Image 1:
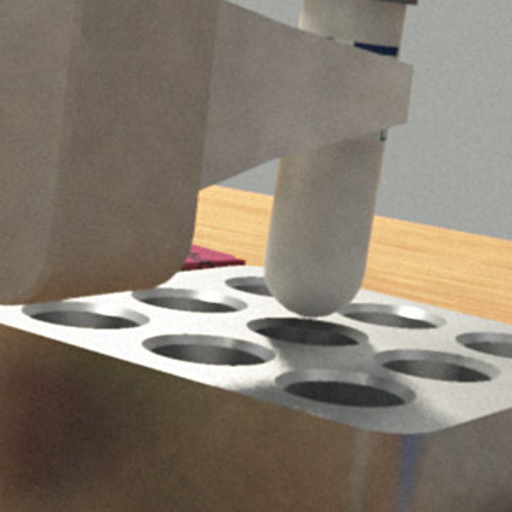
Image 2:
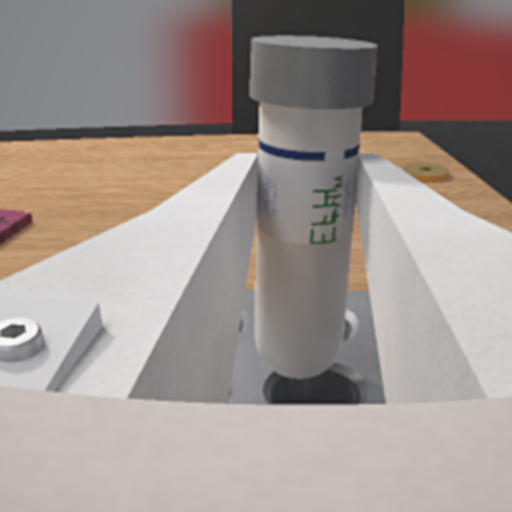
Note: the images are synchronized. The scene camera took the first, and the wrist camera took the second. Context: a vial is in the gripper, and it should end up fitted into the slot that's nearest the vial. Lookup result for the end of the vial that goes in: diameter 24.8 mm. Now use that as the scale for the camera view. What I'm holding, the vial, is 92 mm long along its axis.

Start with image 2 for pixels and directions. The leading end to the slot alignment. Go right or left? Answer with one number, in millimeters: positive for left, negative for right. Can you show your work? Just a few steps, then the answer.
Leading end at (297, 369), slot at (315, 389)
Gap along the axis ≈ 2.1 mm
Pushed straight in, it lands at (297, 375)
Its miss has a component of 18.3 px left
Scale that way ≈ 3.52 px/mm
Offset = 18.3 / 3.52 = 5.2 mm
Answer: -5.2

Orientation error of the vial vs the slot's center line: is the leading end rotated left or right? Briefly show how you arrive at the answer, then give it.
Leading end at (297, 369)
50 mm back along its center line: (305, 207)
If it were straight, that would be at (298, 207)
The difference has a component of 7.3 px right
At about 3.95 px/mm, that's 7.3 / 3.95 = 1.8 mm
Its upper end leans asin(1.8 / 50) = 2° that way, so its leading end points left
Answer: left

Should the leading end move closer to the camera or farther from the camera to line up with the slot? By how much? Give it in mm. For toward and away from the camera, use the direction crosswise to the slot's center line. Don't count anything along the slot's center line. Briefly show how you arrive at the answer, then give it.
Image 2: leading end at (297, 369), slot at (315, 389)
Image 1: leading end at (307, 315), slot at (307, 331)
Let g be the gap along the axis, d the offset away from image 2's camera, and s the offset to the right in image 2
s ≈ -5.2 mm
In image 2 it looks 5.5 mm out along the axis: 0.79 g + 0.61 d + 0.01 s = 5.5
In image 1 it looks 3.8 mm out along the axis: 0.98 g + 0.17 d - 0.12 s = 3.8
Solving: g = 2.1 mm, d = 6.3 mm
Answer: closer, 6.3 mm

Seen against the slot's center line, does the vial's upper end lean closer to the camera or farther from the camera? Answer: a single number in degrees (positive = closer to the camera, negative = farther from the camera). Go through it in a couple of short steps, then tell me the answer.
Leading end at (297, 369)
50 mm back along its center line: (305, 207)
If it were straight, that would be at (298, 207)
The difference has a component of 0.1 px closer to the camera
At about 1.37 px/mm, that's 0.1 / 1.37 = 0.1 mm
Its upper end leans asin(0.1 / 50) = 0° that way
Answer: 0
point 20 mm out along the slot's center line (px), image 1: (317, 248)
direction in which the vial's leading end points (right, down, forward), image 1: [-0.16, 0.98, 0.10]
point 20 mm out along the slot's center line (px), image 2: (316, 329)
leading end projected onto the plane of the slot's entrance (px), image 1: (306, 323)
